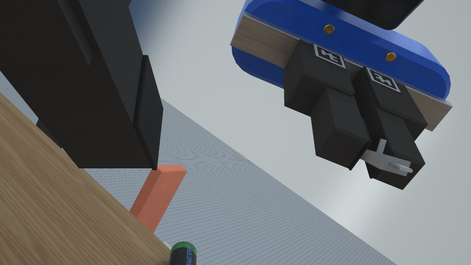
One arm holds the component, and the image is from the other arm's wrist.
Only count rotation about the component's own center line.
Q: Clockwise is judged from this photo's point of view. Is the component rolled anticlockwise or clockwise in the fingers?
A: anticlockwise
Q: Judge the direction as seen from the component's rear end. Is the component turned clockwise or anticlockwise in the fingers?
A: clockwise
